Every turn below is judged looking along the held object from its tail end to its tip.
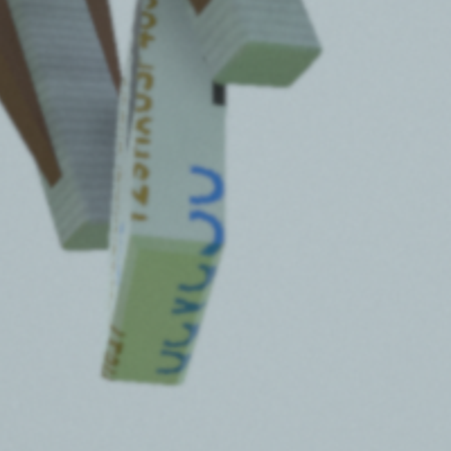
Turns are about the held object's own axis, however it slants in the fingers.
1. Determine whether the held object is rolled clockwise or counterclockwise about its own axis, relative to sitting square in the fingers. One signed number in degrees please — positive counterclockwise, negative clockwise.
-21
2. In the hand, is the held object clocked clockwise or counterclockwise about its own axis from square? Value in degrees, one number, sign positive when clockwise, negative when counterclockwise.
21
